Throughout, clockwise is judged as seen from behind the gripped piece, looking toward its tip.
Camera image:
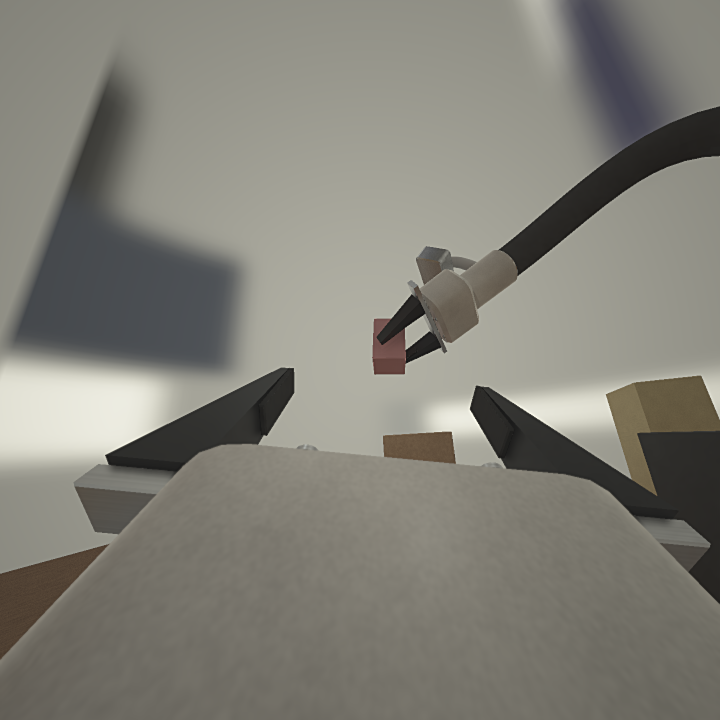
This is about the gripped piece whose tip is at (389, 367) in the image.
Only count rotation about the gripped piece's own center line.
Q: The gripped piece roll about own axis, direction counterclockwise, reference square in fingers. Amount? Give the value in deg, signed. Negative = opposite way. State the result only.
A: 23
